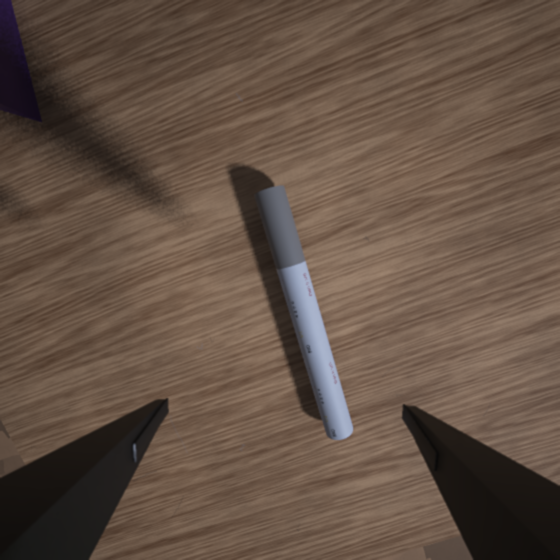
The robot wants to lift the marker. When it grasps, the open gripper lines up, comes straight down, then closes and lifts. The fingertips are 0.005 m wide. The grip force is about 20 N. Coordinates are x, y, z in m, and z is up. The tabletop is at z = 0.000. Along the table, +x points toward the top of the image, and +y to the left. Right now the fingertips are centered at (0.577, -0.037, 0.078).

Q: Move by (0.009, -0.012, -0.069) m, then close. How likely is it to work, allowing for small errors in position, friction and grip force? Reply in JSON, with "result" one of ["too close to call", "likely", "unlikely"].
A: {"result": "too close to call"}
